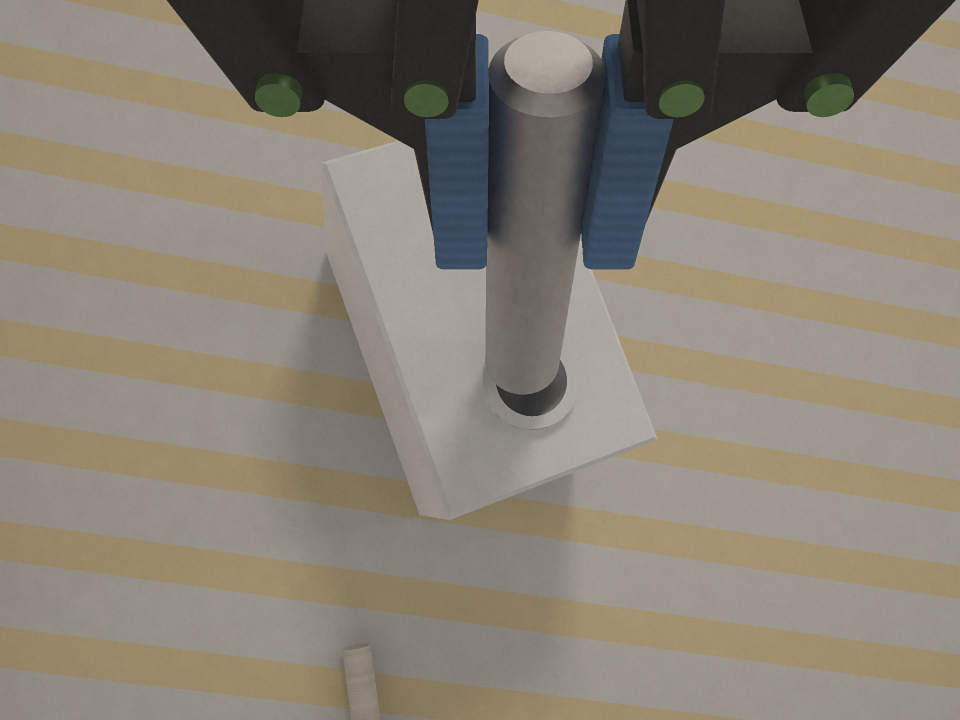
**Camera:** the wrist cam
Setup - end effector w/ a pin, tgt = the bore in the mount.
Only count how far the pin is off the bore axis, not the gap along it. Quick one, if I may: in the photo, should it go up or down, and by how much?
Down, 2.0 mm
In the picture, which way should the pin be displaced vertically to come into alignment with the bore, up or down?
Down
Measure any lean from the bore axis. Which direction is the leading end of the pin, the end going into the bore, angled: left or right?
right
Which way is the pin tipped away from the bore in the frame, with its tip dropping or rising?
dropping
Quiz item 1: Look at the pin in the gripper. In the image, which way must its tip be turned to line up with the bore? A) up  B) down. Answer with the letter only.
A
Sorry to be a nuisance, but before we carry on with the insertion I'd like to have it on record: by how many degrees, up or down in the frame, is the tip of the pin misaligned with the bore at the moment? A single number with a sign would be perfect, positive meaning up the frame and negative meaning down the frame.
-20°
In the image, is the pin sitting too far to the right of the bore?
No
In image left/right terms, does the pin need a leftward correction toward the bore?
No
